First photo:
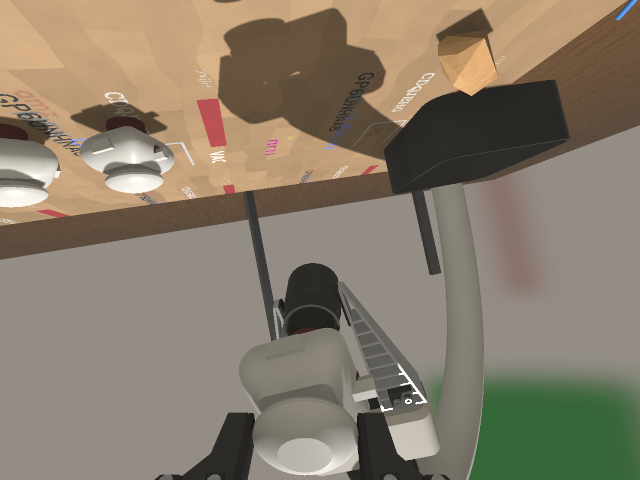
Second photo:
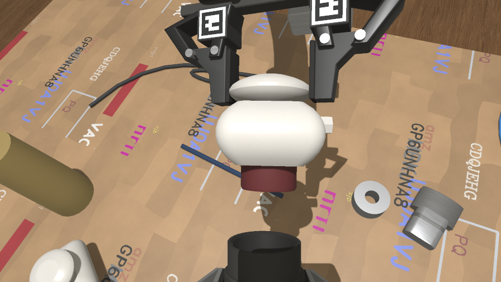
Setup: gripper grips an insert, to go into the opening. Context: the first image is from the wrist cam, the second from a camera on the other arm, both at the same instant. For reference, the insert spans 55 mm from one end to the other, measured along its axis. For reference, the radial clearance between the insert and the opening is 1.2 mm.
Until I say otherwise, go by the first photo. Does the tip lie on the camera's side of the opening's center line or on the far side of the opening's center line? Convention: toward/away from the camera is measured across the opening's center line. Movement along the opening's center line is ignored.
camera's side
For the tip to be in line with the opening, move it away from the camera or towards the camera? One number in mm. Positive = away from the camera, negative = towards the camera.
7.4
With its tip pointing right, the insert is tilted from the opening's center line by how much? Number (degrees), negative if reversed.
-0.3
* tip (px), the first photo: [309, 347]
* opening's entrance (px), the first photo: [311, 327]
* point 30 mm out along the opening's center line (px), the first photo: [309, 367]
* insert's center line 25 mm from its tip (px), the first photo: [307, 387]
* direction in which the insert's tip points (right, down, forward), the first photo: [0.00, -0.41, 0.91]
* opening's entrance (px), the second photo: [264, 241]
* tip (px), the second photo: [268, 188]
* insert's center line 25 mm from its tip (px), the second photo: [269, 138]
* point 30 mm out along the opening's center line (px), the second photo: [264, 177]
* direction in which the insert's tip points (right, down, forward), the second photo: [-0.02, 1.00, -0.04]
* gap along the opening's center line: 23.6 mm
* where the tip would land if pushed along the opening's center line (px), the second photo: [268, 236]
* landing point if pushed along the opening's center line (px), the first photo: [310, 317]
